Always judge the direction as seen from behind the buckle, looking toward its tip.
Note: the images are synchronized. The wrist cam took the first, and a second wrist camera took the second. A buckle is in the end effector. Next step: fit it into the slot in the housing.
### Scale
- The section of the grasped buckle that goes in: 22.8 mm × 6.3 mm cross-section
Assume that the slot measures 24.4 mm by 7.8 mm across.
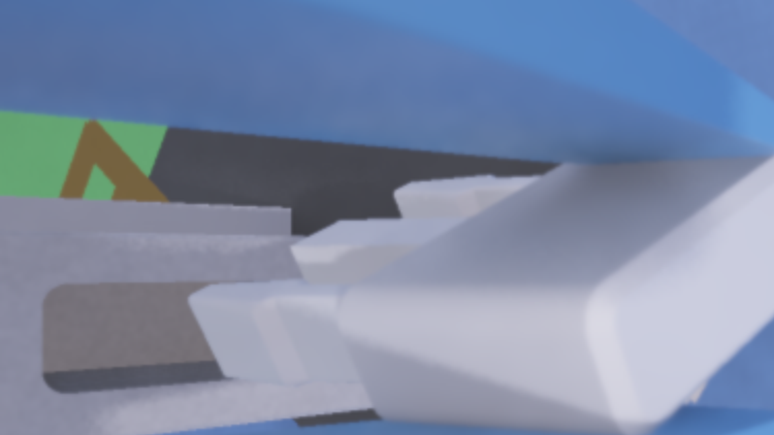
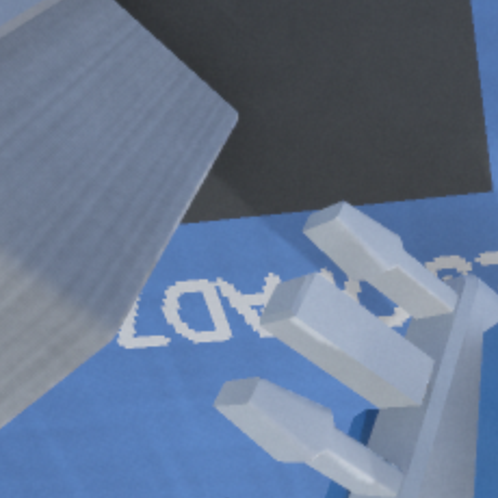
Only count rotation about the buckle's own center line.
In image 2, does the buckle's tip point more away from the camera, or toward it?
toward
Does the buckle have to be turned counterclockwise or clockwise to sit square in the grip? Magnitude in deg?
clockwise, 26°
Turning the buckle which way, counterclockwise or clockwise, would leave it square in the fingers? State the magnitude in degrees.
clockwise, 26°
